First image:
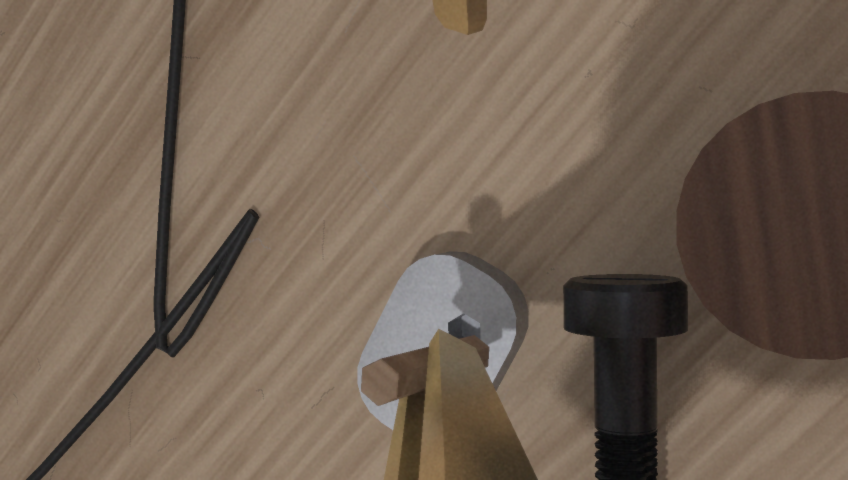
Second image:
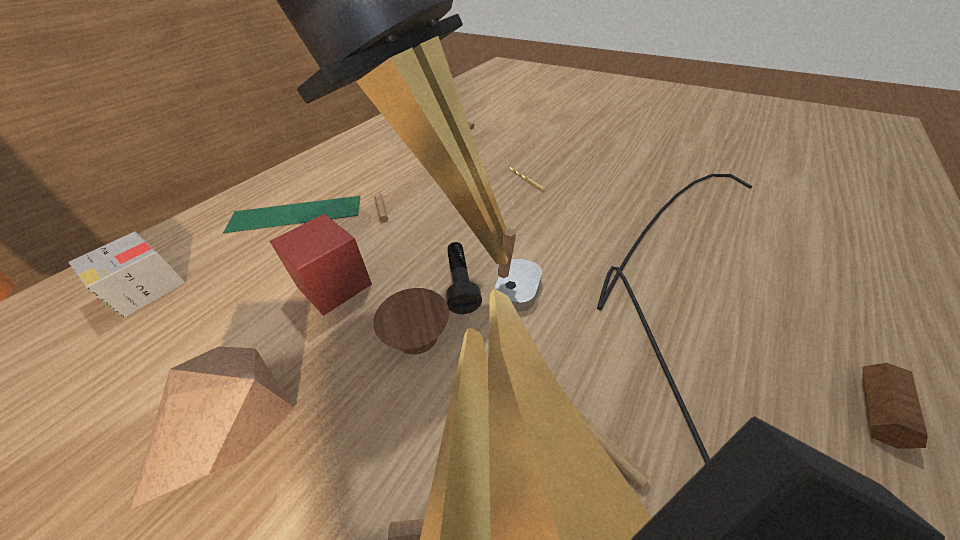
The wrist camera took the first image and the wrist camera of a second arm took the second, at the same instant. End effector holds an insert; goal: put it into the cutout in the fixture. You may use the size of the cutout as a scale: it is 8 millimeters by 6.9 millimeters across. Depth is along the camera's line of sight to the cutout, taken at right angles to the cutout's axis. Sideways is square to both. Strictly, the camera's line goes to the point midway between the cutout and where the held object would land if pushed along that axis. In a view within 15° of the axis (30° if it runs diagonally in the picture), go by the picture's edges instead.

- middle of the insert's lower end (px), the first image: [473, 354]
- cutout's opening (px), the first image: [464, 332]
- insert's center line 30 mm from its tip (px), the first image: [399, 376]
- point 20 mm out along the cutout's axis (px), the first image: [428, 349]
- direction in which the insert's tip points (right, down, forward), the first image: [0.45, -0.01, 0.89]
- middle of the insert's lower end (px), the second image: [503, 274]
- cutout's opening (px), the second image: [510, 285]
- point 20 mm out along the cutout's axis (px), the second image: [511, 263]
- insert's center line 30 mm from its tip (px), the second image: [508, 240]
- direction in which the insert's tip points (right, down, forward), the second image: [-0.06, 0.68, 0.73]
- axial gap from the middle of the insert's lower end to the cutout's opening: 8.8 mm
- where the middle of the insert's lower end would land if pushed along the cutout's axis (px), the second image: [502, 283]
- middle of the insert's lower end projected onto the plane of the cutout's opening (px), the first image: [487, 346]
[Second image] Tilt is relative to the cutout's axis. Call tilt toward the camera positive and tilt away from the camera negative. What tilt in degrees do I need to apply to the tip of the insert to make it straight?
+2°
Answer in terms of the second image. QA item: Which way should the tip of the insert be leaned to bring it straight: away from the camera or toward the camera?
The tip should be leaned 2° toward the camera.
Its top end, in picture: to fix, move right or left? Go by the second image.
left
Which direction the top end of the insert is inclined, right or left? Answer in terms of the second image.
It is inclined to the right.
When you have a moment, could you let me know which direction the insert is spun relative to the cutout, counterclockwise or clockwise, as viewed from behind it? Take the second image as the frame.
Clockwise
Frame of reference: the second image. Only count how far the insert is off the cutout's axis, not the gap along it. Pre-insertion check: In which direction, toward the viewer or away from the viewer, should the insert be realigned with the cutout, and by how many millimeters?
Toward the viewer, 1.4 mm
